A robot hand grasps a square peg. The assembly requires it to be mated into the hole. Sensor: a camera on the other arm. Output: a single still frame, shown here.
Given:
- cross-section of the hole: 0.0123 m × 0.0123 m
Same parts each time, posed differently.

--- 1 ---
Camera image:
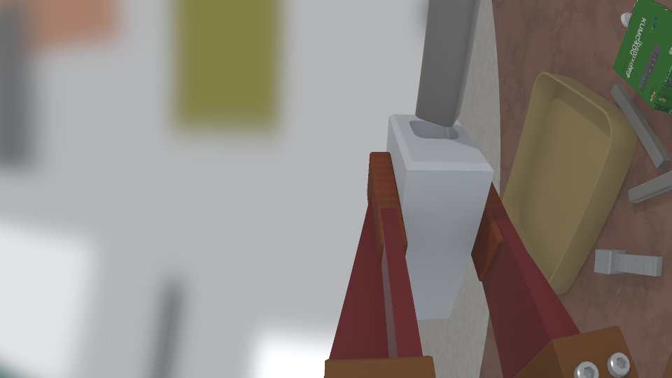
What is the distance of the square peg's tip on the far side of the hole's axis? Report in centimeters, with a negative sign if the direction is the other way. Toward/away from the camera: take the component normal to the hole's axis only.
0.14

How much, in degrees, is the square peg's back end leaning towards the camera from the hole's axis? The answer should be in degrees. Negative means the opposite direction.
7

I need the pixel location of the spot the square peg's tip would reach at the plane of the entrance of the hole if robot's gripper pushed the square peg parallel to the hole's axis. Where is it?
[436, 127]

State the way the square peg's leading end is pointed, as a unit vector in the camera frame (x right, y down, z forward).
[0.00, 0.75, 0.66]

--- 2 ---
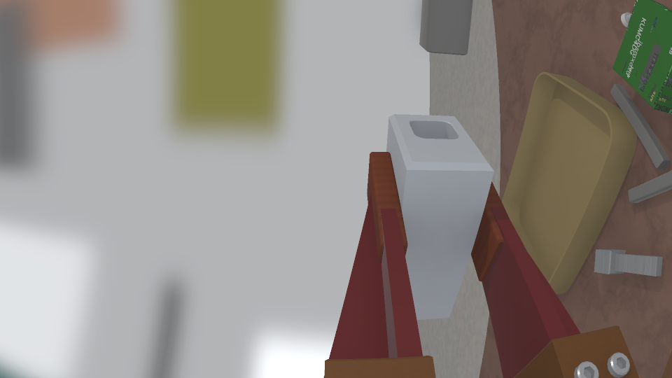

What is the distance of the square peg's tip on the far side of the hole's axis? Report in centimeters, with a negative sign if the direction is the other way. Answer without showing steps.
0.00

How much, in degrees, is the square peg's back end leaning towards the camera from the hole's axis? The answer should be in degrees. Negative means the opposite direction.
0

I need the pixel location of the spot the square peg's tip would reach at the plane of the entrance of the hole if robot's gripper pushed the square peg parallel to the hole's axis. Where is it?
[434, 128]

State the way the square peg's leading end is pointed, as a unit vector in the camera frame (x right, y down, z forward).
[0.00, 0.84, 0.55]

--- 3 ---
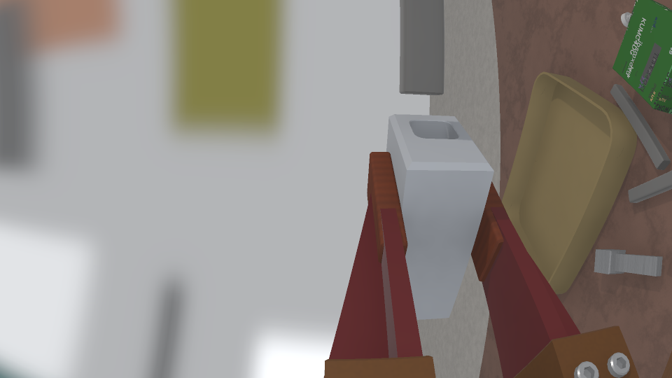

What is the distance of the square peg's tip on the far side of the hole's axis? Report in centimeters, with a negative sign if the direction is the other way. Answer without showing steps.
0.25

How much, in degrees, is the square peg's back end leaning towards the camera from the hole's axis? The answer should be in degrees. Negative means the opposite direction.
-20

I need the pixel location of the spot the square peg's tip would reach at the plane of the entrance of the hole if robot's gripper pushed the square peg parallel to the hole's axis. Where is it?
[418, 123]

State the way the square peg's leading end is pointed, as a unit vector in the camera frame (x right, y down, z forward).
[-0.01, 0.97, 0.23]

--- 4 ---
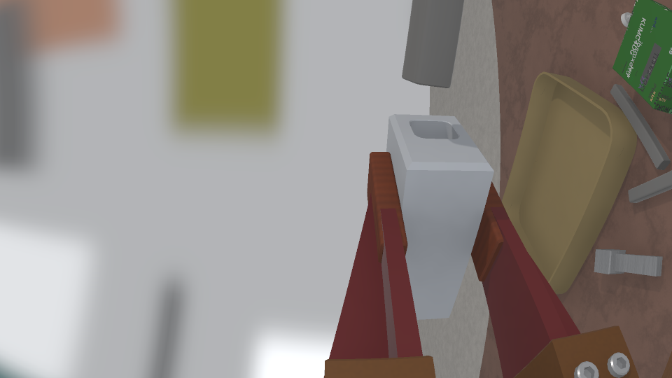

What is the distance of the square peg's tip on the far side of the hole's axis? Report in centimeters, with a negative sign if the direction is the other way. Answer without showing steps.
0.16

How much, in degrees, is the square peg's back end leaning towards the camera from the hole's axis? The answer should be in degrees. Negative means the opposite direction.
-10

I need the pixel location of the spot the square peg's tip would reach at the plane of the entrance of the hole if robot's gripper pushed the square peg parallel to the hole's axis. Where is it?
[421, 124]

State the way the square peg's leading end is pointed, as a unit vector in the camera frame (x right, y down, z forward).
[-0.11, 0.90, 0.42]

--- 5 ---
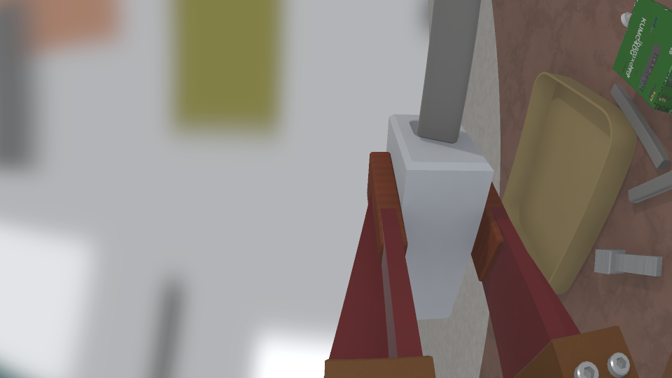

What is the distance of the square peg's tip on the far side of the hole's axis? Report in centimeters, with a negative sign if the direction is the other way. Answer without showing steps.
-0.36

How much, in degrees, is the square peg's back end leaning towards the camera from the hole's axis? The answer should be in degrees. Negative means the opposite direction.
-1

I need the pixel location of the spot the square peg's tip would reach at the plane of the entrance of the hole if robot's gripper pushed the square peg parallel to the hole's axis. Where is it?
[437, 134]

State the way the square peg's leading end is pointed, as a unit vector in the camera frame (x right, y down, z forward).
[-0.04, 0.84, 0.54]

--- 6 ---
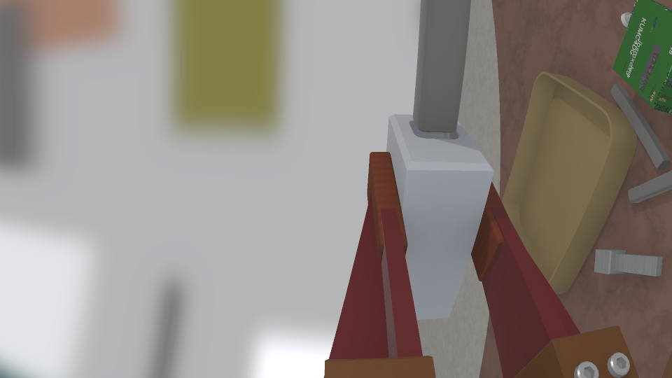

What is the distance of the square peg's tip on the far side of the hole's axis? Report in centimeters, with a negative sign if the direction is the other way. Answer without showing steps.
0.04

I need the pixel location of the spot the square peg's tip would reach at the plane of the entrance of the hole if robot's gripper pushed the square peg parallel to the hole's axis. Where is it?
[433, 128]

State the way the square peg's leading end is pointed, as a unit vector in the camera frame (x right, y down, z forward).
[0.01, 0.84, 0.55]

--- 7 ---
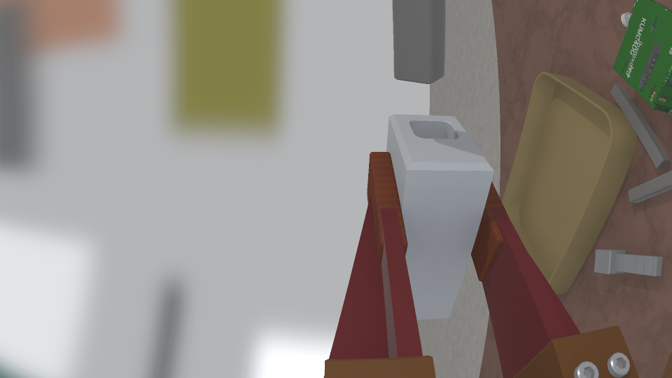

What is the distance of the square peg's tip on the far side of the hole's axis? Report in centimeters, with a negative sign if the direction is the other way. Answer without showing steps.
-0.17

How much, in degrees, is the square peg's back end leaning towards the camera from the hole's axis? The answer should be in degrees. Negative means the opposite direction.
-1

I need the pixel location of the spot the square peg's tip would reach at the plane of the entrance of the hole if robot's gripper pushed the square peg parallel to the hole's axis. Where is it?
[414, 128]

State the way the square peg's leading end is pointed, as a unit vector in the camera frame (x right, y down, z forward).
[0.06, 0.85, 0.52]

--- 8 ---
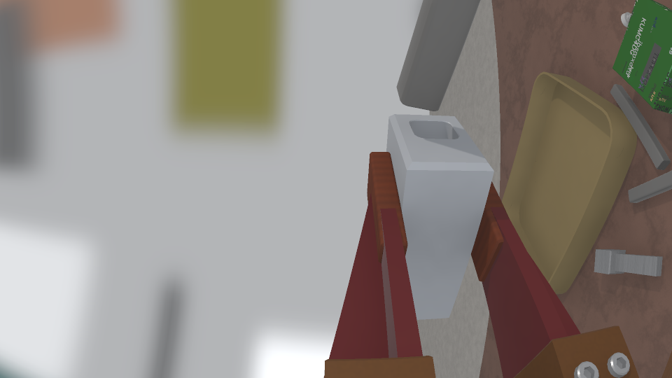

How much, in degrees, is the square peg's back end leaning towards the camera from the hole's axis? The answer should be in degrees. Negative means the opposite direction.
9

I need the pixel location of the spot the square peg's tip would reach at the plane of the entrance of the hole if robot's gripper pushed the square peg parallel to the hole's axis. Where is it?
[414, 126]

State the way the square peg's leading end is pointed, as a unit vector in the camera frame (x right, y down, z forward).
[-0.18, 0.70, 0.70]
